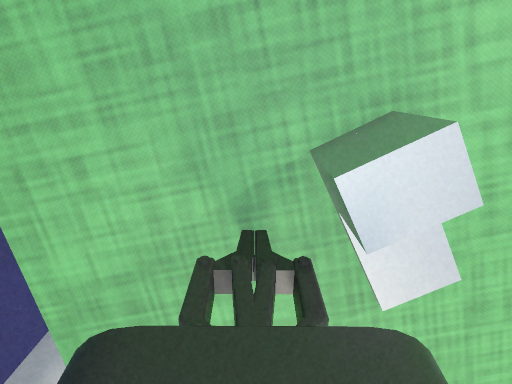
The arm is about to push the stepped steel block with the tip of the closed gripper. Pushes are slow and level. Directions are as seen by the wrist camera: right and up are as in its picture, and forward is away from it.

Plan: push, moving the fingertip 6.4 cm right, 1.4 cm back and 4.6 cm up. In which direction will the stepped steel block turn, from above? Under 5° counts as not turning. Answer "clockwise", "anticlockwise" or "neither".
clockwise

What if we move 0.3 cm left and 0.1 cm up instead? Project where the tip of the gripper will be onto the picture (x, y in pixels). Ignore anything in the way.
(248, 238)

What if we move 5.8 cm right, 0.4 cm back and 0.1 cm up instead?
(370, 239)
